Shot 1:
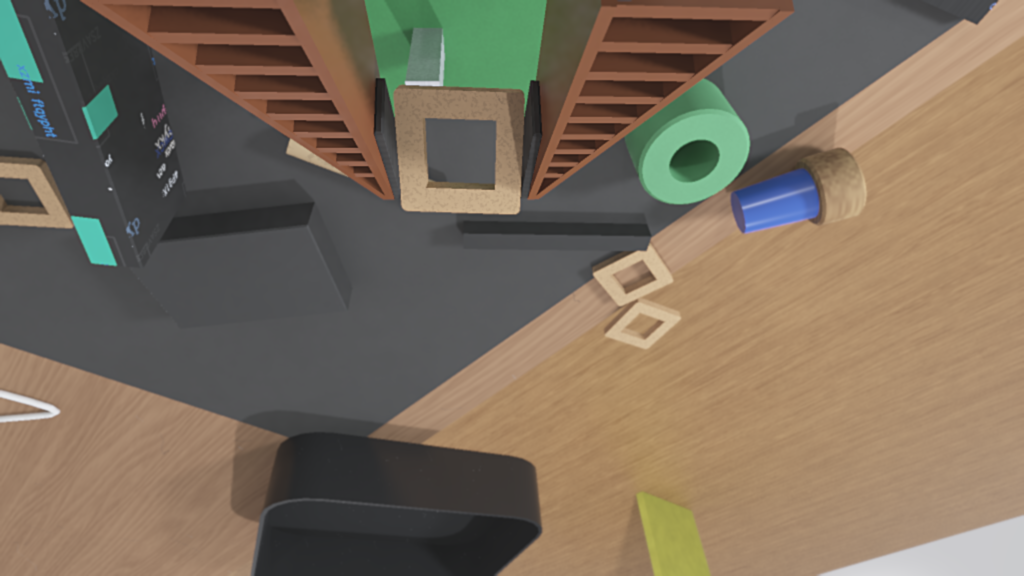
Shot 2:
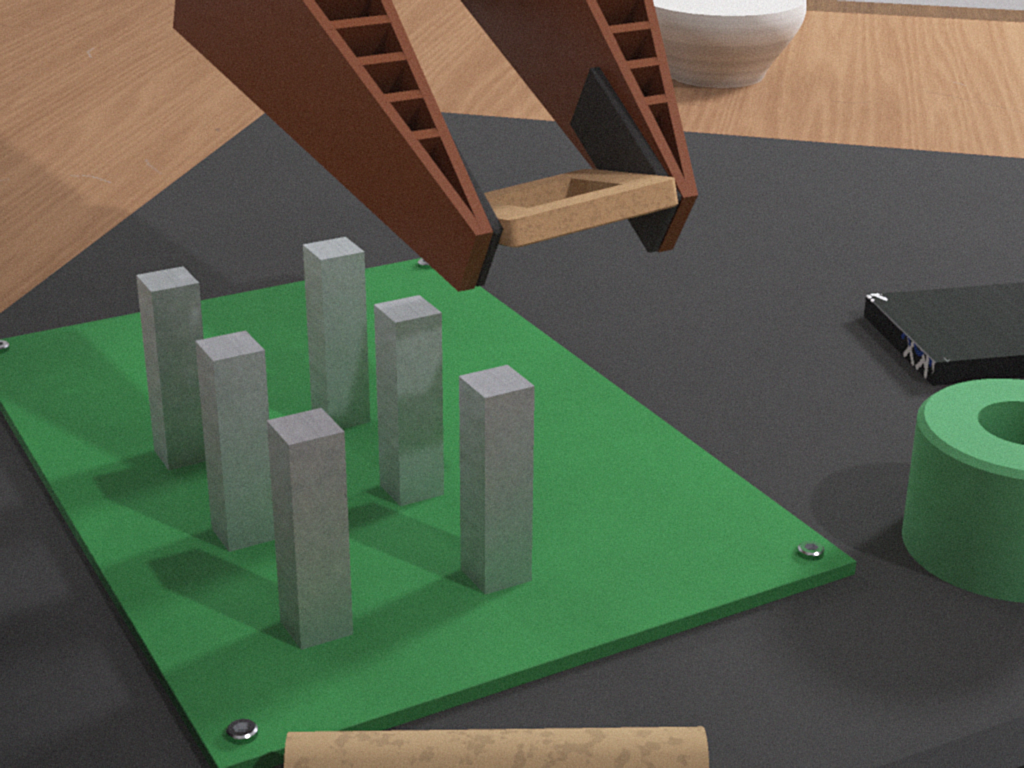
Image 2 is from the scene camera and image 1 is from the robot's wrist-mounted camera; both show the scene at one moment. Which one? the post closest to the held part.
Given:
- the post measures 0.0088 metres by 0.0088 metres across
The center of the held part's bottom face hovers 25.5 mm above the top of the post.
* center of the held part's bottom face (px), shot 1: [461, 149]
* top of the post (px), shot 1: [423, 97]
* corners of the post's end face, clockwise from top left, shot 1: [405, 81], [439, 81], [441, 112], [408, 113]
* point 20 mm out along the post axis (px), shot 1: [419, 137]
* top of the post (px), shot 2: [496, 381]
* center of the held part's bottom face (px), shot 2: [554, 218]
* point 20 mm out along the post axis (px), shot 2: [496, 263]
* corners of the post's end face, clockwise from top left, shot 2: [458, 376], [507, 364], [534, 386], [485, 397]
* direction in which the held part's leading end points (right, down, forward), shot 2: [0.17, 0.95, 0.26]
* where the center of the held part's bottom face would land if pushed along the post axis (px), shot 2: [551, 368]
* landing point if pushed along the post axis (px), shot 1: [461, 97]
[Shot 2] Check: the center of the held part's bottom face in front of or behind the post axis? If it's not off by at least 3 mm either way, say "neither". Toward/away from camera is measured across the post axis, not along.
behind
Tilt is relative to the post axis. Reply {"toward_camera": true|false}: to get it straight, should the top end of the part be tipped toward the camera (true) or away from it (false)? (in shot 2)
{"toward_camera": true}
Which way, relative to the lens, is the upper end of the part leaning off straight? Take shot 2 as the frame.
Away from the lens
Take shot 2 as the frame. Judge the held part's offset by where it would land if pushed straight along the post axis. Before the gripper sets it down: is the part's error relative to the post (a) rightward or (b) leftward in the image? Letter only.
a
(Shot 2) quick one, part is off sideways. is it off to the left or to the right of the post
to the right
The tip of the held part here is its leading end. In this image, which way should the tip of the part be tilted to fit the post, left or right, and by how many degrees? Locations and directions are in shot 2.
Left, 10 degrees
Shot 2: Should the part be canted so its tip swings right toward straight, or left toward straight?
Left
